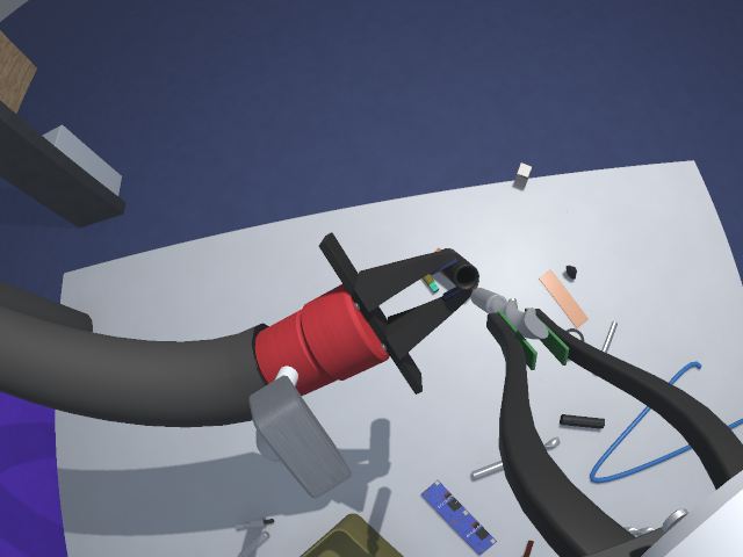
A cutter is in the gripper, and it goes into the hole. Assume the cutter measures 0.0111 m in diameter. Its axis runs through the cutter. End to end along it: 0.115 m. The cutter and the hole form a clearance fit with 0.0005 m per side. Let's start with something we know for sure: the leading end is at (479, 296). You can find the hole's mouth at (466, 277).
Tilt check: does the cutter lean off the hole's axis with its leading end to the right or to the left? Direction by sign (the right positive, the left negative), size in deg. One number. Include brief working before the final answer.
Leading end at (479, 296)
50 mm back along its center line: (496, 305)
If it were straight, that would be at (512, 329)
The difference has a component of 16.5 px to the left
At about 1.85 px/mm, that's 16.5 / 1.85 = 8.9 mm
Its rear end leans asin(8.9 / 50) = 10° that way, so its leading end points to the right
So: 10
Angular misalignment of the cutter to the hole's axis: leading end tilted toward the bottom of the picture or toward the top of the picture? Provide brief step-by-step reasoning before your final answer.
Leading end at (479, 296)
50 mm back along its center line: (496, 305)
If it were straight, that would be at (512, 329)
The difference has a component of 23.5 px toward the top of the picture
At about 1.9 px/mm, that's 23.5 / 1.9 = 12.4 mm
Its rear end leans asin(12.4 / 50) = 14° that way, so its leading end points toward the bottom of the picture
So: Down
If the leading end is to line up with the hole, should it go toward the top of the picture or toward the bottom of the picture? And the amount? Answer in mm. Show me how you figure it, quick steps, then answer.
Leading end at (479, 296), hole at (466, 277)
Gap along the axis ≈ 11.9 mm
Pushed straight in, it lands at (473, 290)
Its miss has a component of 13.1 px toward the bottom of the picture
Scale that way ≈ 1.54 px/mm
Offset = 13.1 / 1.54 = 8.5 mm
So: Up, 8.5 mm
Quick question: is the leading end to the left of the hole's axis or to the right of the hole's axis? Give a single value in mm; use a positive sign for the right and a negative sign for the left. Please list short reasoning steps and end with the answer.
Leading end at (479, 296), hole at (466, 277)
Gap along the axis ≈ 11.9 mm
Pushed straight in, it lands at (473, 290)
Its miss has a component of 7.5 px to the right
Scale that way ≈ 1.51 px/mm
Offset = 7.5 / 1.51 = 5.0 mm
So: 5.0
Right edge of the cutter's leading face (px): (486, 296)
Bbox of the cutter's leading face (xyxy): [472, 289, 486, 304]
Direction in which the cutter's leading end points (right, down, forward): [0.08, -0.04, 1.00]
